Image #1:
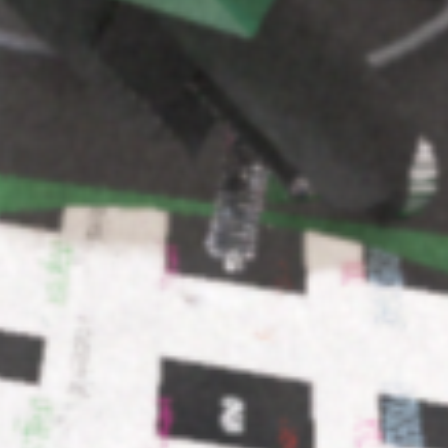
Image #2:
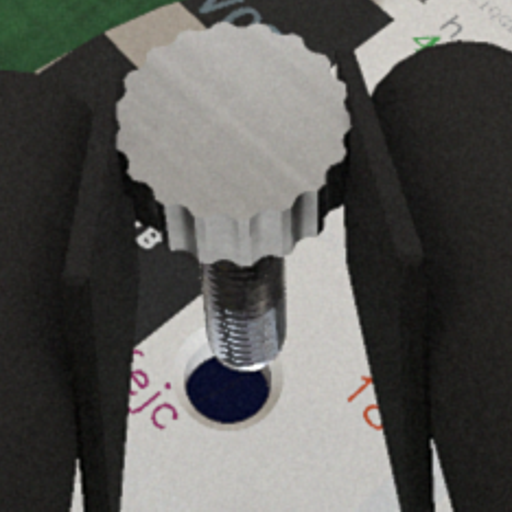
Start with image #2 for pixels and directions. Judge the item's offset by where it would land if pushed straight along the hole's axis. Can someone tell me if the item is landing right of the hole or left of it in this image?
It's landing right of it.

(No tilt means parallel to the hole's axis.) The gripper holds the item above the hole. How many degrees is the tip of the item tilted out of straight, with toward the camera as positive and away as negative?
+3°

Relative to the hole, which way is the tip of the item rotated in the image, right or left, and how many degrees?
Right, 3 degrees
